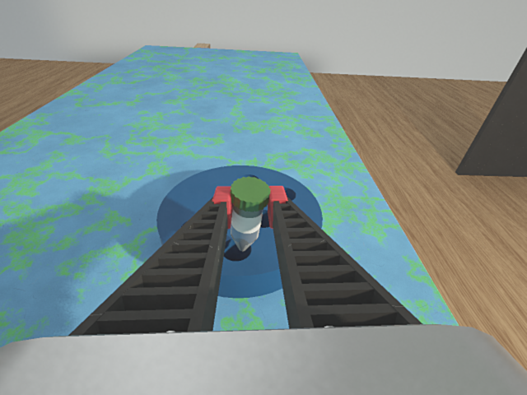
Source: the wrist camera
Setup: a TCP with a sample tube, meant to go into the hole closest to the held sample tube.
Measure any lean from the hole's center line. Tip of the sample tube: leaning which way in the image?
Left
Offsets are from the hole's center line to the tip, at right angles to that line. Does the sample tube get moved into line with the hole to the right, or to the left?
left
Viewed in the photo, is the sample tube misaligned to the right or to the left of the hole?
Right
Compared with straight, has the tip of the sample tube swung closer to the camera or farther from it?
farther
